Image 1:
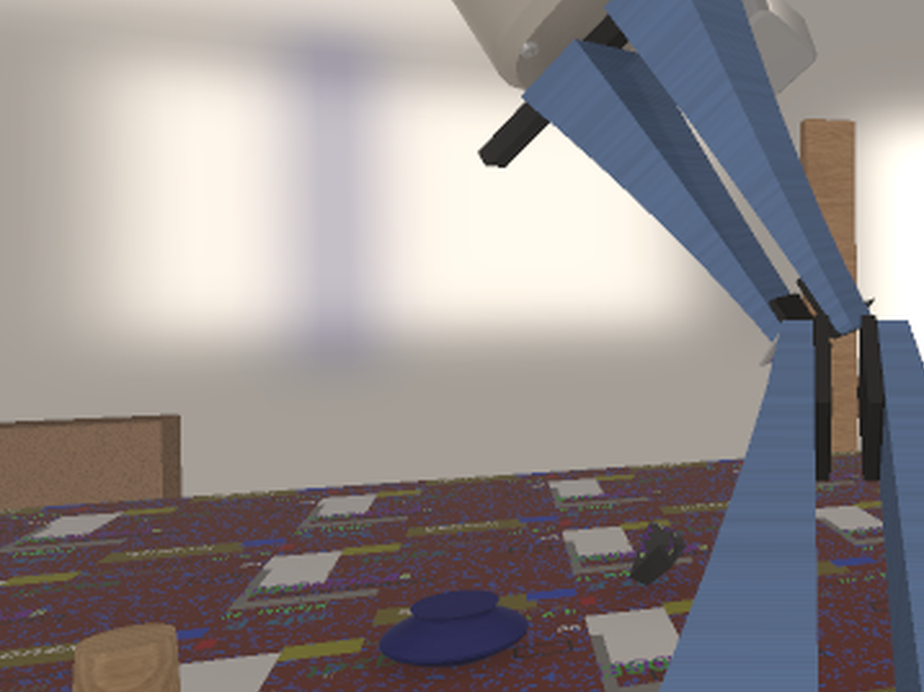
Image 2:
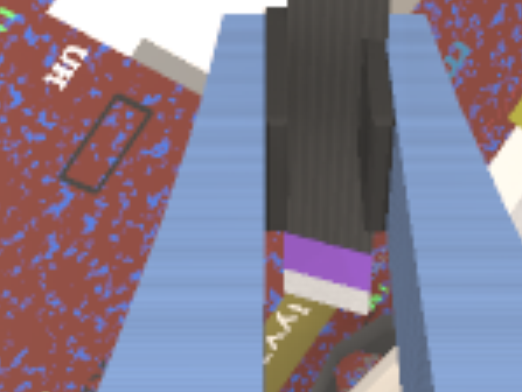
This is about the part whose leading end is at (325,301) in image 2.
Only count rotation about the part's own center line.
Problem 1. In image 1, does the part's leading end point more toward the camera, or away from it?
Toward
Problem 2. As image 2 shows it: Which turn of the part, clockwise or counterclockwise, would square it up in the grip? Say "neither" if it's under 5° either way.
Counterclockwise
